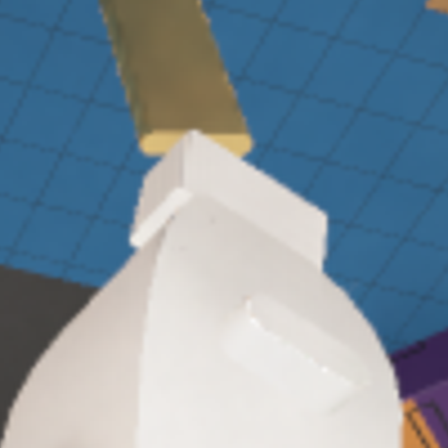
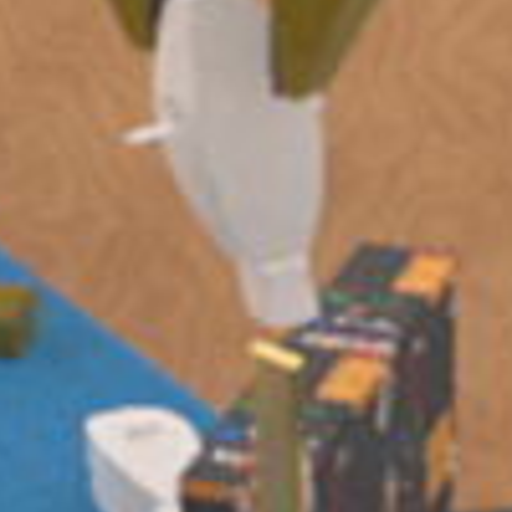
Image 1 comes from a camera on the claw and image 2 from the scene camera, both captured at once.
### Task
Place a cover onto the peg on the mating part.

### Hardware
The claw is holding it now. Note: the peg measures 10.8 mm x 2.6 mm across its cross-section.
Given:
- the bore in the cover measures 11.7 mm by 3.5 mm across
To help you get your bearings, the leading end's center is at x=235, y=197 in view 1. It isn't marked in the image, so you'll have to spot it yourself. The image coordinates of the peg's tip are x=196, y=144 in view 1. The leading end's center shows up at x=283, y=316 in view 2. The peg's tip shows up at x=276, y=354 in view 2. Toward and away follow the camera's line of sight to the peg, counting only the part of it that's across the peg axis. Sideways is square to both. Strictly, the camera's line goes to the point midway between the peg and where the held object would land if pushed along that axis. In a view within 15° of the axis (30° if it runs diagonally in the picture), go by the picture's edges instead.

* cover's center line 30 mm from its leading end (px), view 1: x=200, y=398
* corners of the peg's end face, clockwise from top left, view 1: x=144, y=132, x=254, y=134, x=247, y=157, x=139, y=154
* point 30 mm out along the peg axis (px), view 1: x=263, y=349
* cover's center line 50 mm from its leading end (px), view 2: x=215, y=33
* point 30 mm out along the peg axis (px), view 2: x=272, y=197
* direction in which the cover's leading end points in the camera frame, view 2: [0.18, 0.94, 0.29]
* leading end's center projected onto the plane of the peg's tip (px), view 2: x=284, y=358
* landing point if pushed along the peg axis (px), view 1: x=217, y=146

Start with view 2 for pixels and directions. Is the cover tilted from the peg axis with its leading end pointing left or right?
right

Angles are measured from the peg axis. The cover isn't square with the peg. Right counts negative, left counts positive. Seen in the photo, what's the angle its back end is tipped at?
11°

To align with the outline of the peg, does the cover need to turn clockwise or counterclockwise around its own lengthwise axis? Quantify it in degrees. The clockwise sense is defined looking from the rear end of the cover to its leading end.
counterclockwise, 25°

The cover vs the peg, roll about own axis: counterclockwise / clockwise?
clockwise

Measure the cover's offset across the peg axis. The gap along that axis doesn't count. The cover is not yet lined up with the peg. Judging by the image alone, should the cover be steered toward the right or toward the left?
Toward the left

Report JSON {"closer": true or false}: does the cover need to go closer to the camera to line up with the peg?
{"closer": false}

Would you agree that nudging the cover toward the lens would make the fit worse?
Yes

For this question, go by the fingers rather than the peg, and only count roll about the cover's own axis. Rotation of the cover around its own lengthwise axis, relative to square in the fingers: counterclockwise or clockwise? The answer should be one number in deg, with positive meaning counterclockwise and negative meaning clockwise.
-26

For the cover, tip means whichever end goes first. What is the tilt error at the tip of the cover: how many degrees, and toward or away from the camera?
13° toward the camera

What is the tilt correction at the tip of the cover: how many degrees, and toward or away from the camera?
13° away from the camera

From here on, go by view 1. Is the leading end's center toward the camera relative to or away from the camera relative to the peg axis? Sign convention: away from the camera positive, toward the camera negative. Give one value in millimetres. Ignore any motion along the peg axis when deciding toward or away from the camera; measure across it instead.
1

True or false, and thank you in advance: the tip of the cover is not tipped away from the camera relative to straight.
False

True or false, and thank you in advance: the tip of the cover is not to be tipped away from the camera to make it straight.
True
